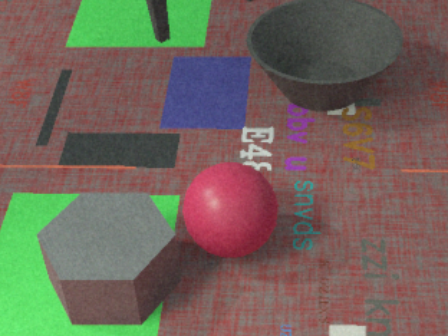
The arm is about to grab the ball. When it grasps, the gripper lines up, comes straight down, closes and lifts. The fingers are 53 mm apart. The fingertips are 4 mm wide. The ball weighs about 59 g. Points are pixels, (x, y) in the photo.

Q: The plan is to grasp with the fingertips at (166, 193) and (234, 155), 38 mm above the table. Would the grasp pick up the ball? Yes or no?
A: No
